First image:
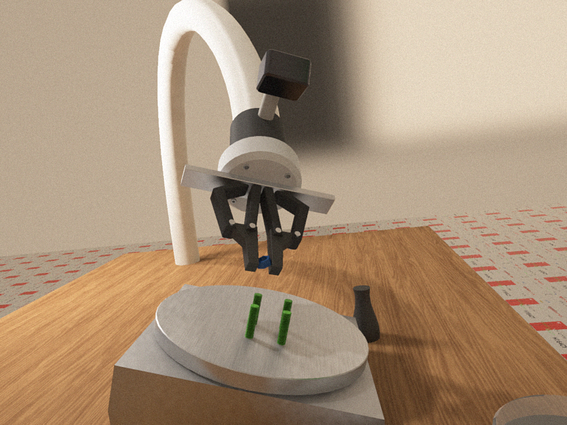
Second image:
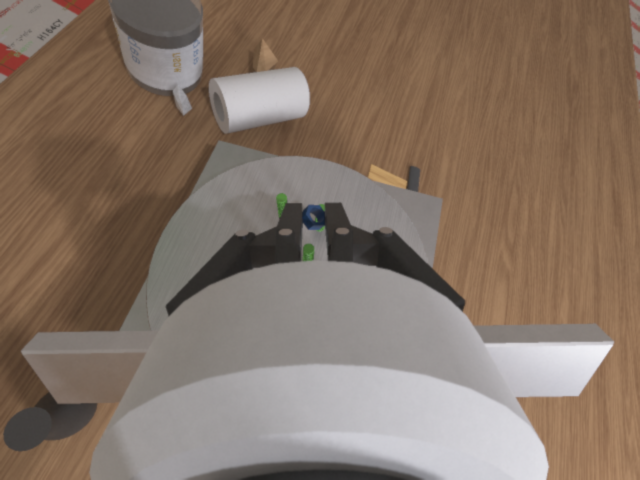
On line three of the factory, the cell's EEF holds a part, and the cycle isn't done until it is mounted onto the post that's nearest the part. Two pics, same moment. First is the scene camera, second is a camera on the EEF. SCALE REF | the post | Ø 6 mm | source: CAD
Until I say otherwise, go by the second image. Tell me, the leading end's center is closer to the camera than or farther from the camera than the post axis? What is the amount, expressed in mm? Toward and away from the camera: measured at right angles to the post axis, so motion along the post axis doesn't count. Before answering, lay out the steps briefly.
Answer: The second image: leading end at [310, 220], post at [308, 248]
The first image: leading end at [264, 265], post at [258, 294]
Let g be the gap along the axis, d the offset away from the second image's camera, and s the offset to the right in the second image
s ≈ 0.1 mm
In the second image it looks 12.3 mm out along the axis: 0.37 g + 0.93 d = 12.3
In the first image it looks 20.3 mm out along the axis: 0.95 g - 0.32 d - 0.06 s = 20.3
Solving: g = 22.8 mm, d = 4.2 mm
So: Farther, 4.2 mm
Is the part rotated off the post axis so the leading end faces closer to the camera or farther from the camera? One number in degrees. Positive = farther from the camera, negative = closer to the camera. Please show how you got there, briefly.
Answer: Leading end at [310, 220]
10 mm back along its center line: [323, 209]
If it were straight, that would be at [311, 208]
The difference has a component of 1.5 px farther from the camera
At about 2.17 px/mm, that's 1.5 / 2.17 = 0.7 mm
Its rear end leans asin(0.7 / 10) = 4° that way, so its leading end points closer to the camera
So: -4
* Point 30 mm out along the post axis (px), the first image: [265, 254]
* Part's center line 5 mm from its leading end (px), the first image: [262, 259]
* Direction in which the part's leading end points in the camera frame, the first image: [0.31, 0.90, 0.30]
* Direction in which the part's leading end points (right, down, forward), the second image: [-0.53, 0.38, 0.76]
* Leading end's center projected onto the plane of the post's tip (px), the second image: [309, 240]
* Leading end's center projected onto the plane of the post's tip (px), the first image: [259, 296]
